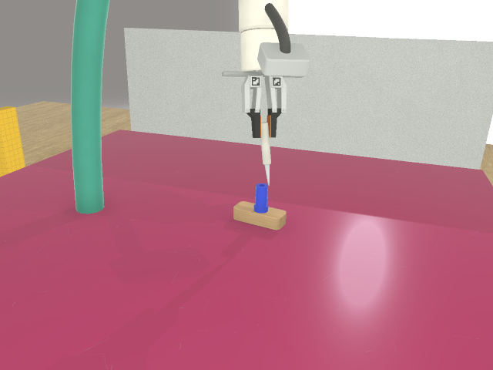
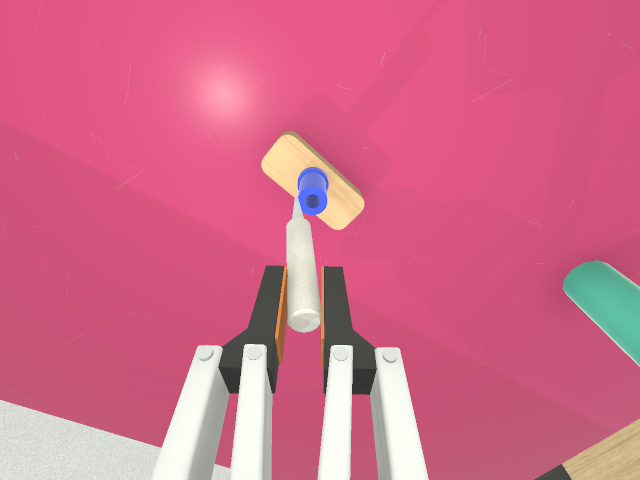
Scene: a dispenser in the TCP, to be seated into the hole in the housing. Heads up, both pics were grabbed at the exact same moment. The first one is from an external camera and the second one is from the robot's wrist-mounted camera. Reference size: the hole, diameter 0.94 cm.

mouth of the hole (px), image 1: x=262, y=185
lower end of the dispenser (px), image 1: x=268, y=185
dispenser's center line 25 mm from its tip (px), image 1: x=267, y=169
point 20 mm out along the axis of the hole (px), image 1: x=262, y=173
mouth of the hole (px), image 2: x=312, y=201
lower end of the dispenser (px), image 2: x=296, y=196
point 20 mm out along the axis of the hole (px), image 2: x=312, y=213
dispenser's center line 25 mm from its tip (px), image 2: x=297, y=217
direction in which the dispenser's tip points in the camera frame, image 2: [-0.10, -0.59, 0.80]
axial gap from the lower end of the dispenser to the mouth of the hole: 0.4 mm
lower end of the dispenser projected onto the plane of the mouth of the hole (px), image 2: x=296, y=196
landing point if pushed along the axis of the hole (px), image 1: x=268, y=185

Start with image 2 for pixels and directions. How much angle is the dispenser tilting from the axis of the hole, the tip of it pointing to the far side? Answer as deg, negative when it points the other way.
-8.7

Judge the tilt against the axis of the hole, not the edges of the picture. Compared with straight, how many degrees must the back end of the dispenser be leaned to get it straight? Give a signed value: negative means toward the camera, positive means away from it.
-8.7°

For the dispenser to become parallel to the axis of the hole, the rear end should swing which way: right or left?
left

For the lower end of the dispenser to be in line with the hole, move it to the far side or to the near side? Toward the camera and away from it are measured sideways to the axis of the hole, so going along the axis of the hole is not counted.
far side

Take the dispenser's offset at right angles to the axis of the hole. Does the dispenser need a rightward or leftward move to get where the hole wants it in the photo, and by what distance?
Rightward, 10.4 mm

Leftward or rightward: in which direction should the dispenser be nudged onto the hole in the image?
Rightward

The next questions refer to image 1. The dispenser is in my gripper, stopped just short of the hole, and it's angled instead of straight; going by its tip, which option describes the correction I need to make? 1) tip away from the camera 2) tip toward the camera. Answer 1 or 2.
1

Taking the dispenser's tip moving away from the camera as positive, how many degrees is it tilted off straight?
-7.4°

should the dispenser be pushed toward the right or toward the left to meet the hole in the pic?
toward the left

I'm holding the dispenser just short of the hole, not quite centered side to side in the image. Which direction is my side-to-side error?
Rightward.

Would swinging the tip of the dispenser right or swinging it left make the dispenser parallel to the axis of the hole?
left

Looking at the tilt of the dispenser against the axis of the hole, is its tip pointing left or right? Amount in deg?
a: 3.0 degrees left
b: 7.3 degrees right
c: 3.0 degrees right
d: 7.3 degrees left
b
